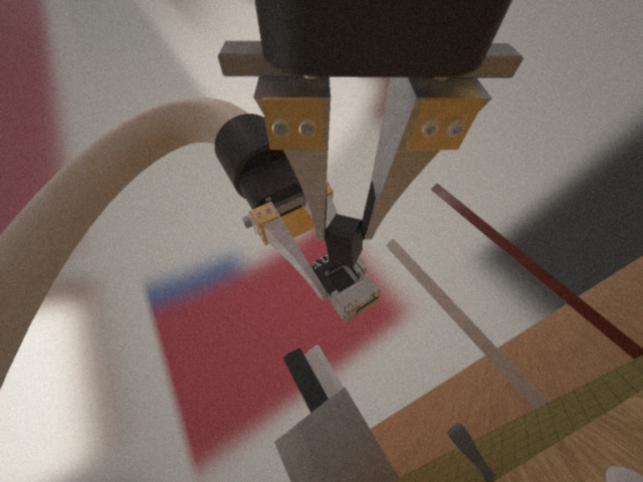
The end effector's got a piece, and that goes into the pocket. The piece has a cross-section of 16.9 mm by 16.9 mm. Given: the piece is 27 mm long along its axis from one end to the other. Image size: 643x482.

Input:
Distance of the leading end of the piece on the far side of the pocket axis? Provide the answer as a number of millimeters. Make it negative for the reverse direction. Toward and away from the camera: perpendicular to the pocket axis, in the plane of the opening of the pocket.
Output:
1.1
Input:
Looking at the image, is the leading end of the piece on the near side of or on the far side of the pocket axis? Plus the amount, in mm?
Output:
1.1 mm to the far side
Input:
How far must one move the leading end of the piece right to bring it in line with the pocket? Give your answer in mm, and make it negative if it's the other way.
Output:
-0.3
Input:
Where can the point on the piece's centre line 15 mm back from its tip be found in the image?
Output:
[344, 239]
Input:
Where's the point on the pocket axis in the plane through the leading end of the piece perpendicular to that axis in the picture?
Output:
[345, 256]
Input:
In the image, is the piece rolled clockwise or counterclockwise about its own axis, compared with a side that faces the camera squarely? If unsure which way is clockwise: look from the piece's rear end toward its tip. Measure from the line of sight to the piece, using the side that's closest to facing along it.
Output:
Clockwise
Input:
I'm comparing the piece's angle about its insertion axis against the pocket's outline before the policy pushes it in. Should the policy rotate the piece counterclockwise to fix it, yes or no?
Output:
No.
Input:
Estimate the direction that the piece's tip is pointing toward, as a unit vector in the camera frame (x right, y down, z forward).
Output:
[0.13, 0.70, 0.70]
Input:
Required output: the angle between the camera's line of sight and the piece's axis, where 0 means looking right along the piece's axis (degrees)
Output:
40
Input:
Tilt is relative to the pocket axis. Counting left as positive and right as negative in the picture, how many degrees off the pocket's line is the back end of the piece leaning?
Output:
7°
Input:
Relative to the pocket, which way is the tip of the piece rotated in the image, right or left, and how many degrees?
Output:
Right, 7 degrees
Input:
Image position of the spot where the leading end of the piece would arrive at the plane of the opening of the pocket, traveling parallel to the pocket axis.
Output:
[344, 274]
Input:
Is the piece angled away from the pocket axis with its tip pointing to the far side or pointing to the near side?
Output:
Near side
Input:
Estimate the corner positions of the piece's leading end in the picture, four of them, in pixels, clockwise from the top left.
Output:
[339, 243], [362, 249], [353, 268], [328, 261]
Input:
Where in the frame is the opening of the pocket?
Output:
[343, 275]
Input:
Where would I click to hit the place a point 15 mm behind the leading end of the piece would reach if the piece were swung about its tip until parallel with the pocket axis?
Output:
[347, 242]
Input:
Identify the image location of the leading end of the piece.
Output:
[346, 255]
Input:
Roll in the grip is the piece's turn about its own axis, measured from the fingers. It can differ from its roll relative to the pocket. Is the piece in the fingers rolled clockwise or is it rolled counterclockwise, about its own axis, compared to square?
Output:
Clockwise
